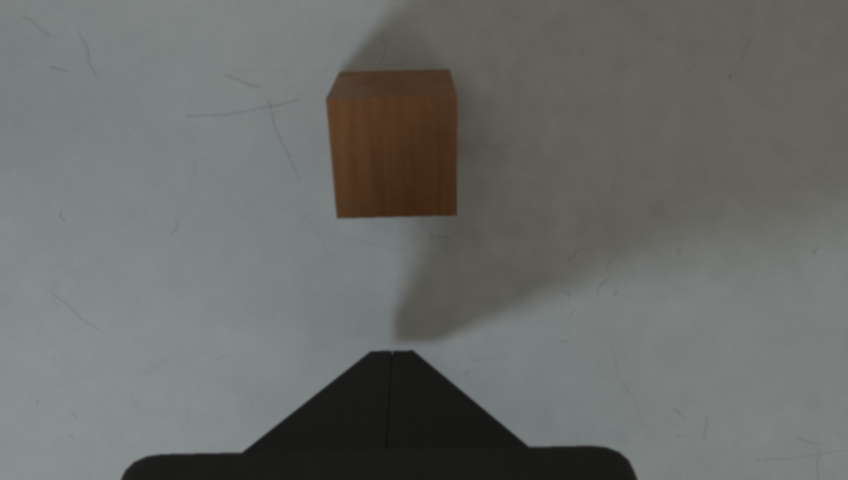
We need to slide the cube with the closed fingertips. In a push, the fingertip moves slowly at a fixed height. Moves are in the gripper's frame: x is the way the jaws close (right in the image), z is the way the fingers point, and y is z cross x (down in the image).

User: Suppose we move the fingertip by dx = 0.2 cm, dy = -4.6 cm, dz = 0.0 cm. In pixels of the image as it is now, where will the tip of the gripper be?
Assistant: [396, 165]

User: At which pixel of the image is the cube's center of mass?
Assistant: [395, 140]

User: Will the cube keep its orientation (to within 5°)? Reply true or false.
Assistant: true

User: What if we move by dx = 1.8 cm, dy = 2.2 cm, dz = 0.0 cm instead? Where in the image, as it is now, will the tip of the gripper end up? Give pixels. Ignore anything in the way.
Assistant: [469, 432]

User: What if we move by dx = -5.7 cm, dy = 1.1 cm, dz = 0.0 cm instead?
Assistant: [145, 404]
